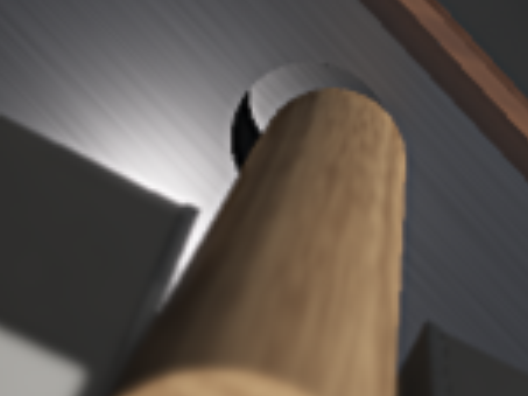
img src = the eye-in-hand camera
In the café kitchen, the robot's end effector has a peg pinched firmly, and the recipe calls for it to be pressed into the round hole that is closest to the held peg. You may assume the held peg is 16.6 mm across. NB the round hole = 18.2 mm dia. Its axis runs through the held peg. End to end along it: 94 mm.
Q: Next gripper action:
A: Swing the peg's tail end 4° down in the image, pivoting on its leading end. Move the peg 2 mm left and 2 mm up in the image. Then slide it straight in.
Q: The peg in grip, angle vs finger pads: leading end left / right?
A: right
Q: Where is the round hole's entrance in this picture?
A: (310, 141)
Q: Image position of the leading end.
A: (331, 161)
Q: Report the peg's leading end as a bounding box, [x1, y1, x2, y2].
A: [258, 88, 404, 234]
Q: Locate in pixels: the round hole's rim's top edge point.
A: (310, 61)
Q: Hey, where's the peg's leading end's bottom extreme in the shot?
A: (331, 234)
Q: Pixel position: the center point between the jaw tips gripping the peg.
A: (280, 330)
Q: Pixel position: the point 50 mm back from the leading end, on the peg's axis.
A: (294, 285)
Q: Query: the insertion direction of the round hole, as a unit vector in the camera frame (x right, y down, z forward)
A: [0.00, -0.16, 0.99]
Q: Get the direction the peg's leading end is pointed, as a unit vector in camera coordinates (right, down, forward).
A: [0.02, -0.10, 1.00]
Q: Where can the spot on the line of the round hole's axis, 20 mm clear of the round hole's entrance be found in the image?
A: (300, 190)
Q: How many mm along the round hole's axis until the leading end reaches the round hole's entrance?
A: Hard to tell from nearly end-on: probably 0 to 17 mm. A side view would settle it.
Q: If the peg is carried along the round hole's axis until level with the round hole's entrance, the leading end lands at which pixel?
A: (332, 156)
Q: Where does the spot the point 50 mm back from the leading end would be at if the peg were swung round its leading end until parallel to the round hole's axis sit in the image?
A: (308, 327)
